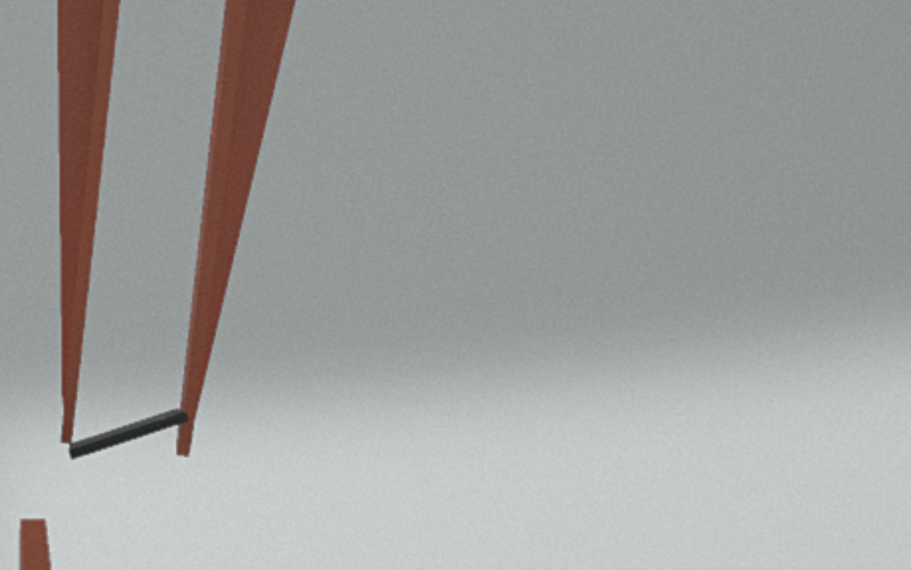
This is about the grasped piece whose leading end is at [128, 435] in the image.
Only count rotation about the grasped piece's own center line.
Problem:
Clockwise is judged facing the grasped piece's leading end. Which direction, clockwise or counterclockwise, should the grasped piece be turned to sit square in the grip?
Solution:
Clockwise
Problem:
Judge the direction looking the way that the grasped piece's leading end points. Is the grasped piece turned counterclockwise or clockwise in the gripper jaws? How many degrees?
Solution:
25° clockwise
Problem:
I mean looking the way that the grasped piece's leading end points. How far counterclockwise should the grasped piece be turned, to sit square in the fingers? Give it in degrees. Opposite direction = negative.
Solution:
+25
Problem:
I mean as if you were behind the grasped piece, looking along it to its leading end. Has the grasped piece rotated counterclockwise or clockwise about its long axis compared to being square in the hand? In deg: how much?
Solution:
25° clockwise
